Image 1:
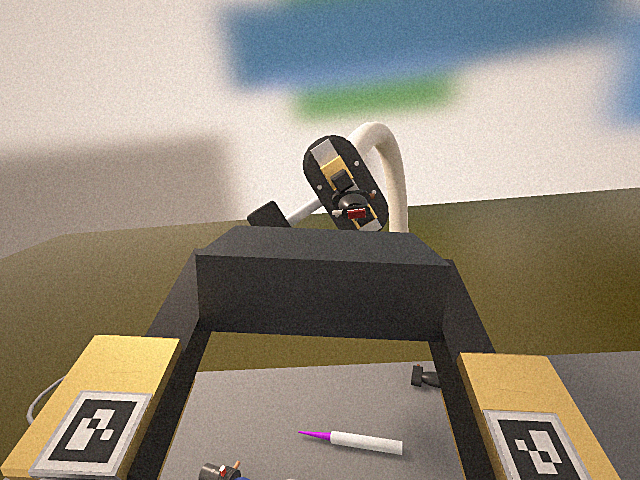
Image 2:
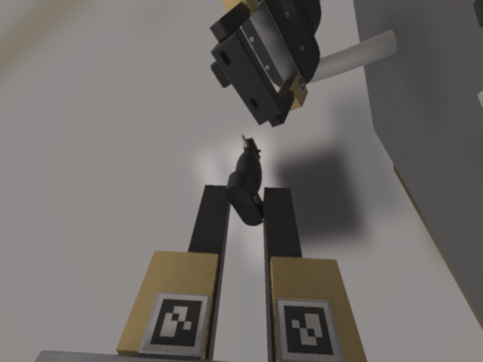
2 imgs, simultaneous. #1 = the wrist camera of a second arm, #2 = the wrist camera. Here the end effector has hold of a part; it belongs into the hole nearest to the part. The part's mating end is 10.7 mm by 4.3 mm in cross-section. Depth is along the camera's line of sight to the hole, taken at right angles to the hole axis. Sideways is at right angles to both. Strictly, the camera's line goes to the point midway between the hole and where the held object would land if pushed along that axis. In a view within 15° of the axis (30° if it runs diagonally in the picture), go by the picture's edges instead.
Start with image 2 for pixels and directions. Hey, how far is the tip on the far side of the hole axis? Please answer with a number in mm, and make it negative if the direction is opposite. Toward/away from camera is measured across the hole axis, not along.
5

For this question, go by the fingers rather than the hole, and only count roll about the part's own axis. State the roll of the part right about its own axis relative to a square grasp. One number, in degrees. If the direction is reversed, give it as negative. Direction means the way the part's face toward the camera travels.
-26

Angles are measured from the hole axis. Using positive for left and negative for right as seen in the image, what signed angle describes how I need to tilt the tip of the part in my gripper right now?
3°

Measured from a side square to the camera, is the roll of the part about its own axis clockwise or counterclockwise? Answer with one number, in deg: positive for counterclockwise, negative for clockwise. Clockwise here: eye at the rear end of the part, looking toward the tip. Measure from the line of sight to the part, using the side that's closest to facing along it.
29

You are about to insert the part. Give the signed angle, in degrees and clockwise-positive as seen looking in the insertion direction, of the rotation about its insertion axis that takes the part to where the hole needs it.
-9°

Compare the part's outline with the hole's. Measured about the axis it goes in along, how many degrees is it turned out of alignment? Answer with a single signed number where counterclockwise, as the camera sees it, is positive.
-9 degrees

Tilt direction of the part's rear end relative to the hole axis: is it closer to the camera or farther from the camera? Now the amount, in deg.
farther, 2°

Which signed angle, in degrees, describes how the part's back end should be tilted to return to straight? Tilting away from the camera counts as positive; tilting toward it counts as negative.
-2°
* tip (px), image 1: x=357, y=215
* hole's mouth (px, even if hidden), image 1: x=361, y=247
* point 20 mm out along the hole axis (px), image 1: x=357, y=236
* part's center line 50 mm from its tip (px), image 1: x=351, y=200
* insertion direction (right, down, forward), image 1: [-0.02, 0.25, -0.97]
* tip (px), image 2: x=252, y=144
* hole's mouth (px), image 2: x=254, y=103
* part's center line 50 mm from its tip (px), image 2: x=246, y=193
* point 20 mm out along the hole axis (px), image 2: x=254, y=112
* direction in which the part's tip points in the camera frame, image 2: [0.10, -0.65, 0.76]
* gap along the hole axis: 62 mm
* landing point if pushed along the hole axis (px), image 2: x=253, y=109
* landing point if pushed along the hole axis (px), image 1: x=370, y=240
